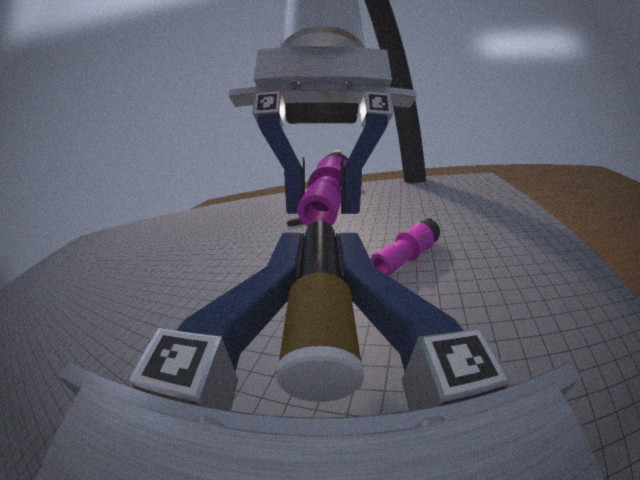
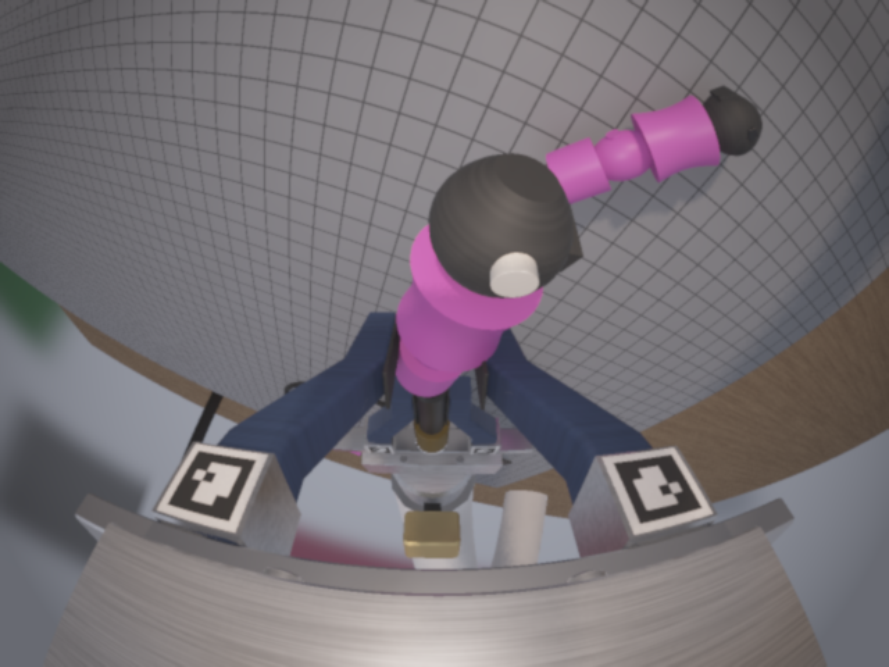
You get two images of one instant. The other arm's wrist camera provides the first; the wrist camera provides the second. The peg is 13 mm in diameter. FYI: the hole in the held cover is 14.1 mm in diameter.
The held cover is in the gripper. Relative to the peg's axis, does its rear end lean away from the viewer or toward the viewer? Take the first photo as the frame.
Toward

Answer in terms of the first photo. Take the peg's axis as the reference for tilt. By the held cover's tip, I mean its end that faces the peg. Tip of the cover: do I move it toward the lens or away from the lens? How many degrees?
Toward the lens, 9°

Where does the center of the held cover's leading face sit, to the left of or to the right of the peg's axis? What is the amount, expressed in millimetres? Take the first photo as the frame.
Left, 2 mm

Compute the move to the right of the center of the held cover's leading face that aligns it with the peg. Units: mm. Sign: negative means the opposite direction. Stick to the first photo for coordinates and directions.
2

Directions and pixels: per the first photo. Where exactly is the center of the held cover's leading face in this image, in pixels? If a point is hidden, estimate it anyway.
(316, 213)

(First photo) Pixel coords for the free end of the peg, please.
(319, 233)

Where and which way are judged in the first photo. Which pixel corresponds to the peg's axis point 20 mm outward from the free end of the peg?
(319, 216)

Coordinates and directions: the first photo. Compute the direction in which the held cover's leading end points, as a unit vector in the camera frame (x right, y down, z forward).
[-0.19, 0.57, -0.80]

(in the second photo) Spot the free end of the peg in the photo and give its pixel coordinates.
(430, 386)

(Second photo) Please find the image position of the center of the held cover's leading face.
(425, 366)

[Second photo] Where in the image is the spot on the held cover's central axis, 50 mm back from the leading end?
(467, 289)

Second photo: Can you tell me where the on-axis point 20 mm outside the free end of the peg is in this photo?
(430, 361)

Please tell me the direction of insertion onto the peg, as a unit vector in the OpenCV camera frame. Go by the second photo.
[-0.03, 0.55, 0.84]

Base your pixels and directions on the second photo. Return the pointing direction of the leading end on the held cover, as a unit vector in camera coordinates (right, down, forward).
[-0.22, 0.40, 0.89]

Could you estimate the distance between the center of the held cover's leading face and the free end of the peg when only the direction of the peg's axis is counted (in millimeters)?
20 mm

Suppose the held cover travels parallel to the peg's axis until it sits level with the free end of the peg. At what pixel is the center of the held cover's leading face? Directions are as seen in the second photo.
(426, 390)

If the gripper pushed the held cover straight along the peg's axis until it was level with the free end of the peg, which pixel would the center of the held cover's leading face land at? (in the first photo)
(316, 229)

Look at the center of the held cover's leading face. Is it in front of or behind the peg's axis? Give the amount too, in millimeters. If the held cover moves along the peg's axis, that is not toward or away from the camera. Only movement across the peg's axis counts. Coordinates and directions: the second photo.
In front, 2 mm

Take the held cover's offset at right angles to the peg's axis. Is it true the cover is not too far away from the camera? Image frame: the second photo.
Yes

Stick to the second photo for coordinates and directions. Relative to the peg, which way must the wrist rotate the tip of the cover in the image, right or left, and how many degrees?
Right, 11 degrees

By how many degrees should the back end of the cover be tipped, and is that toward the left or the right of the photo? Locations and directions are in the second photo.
11°, toward the left.
